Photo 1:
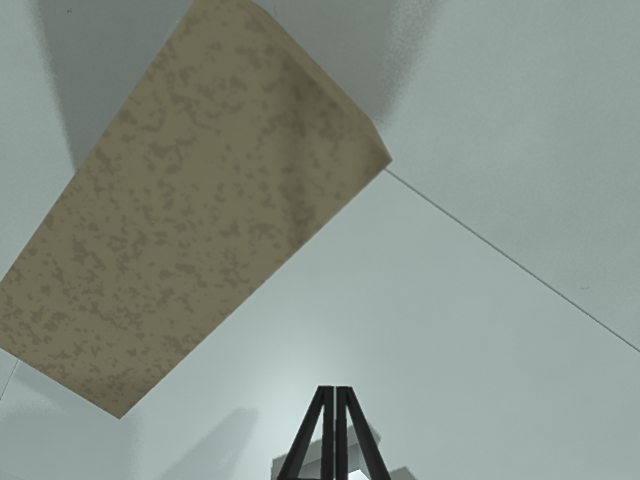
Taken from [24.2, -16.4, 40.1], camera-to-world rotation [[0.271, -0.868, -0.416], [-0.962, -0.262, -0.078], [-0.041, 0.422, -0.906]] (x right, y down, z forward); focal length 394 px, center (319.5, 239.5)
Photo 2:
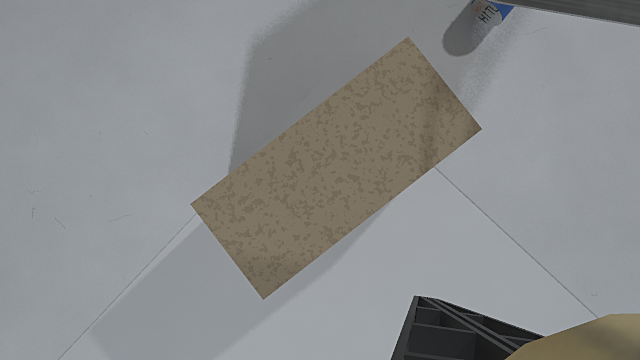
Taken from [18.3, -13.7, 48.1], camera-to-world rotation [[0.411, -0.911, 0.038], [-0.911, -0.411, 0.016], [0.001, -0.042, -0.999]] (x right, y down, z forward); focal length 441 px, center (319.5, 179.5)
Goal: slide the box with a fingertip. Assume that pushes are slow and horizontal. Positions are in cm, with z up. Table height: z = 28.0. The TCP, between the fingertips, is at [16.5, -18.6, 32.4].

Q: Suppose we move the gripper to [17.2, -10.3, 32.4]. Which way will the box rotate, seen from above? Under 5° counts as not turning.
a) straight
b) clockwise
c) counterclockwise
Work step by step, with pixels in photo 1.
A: The push goes from [335, 392] to [11, 292].
In photo 1, it goes mostly left.
The center of mass is at [193, 211]. Projected to the push's height, it's at [165, 243].
The push's line passes below the center of mass.
Pushing left, below the center of mass, turns it clockwise.
Answer: b

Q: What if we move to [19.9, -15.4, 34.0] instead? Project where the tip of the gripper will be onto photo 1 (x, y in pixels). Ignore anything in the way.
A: [222, 287]
